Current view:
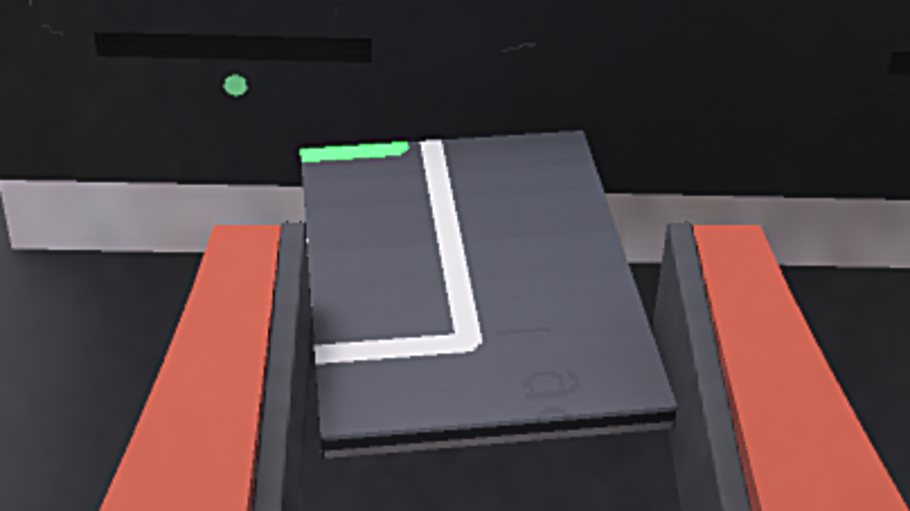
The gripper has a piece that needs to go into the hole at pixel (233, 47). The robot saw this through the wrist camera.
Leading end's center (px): (442, 148)
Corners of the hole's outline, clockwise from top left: (93, 31), (372, 38), (371, 63), (96, 56)
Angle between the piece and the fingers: 8°
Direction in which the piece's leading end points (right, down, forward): [-0.11, -0.55, 0.83]
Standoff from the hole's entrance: 10.5 mm
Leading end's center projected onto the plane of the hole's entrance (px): (441, 71)
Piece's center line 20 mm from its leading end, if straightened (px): (446, 328)
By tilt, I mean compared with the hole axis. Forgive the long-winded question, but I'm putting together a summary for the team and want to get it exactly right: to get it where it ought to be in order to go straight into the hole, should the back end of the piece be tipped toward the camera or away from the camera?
Away
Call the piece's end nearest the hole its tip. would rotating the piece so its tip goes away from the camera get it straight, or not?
no
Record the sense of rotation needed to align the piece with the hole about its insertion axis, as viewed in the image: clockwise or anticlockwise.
clockwise
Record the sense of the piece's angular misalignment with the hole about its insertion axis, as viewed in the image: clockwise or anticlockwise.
anticlockwise
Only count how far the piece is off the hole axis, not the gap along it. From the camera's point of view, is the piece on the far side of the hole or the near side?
The far side
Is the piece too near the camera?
No
